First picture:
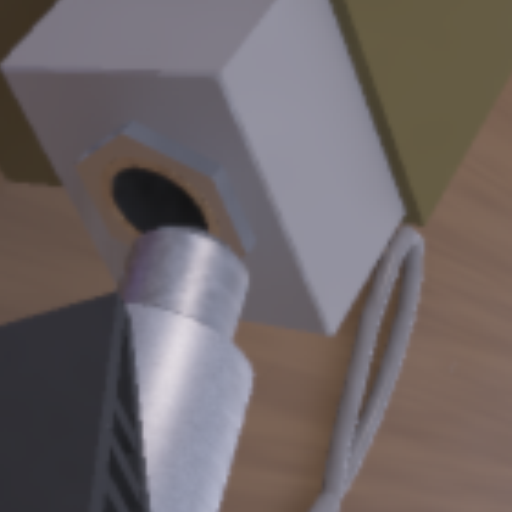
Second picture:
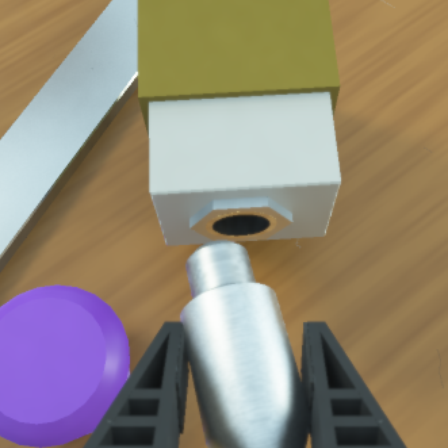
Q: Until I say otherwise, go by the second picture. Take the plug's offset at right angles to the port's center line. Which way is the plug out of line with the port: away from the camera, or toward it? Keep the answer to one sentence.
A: It is out of line toward the camera.
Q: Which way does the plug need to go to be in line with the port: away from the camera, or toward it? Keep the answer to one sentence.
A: It needs to go away from the camera.
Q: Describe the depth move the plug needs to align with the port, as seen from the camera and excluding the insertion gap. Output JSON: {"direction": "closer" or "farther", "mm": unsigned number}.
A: {"direction": "farther", "mm": 16}
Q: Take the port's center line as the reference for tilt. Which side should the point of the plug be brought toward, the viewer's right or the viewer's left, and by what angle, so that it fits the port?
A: The viewer's right, 10°
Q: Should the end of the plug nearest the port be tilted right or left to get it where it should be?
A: right
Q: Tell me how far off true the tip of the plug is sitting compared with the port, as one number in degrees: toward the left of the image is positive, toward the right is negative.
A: 10°
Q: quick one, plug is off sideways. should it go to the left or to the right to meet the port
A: to the right
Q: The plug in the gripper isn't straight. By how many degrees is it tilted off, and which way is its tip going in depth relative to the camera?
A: 11°, tip away from the camera
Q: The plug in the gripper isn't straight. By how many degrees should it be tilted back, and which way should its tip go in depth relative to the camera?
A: 11°, tip toward the camera
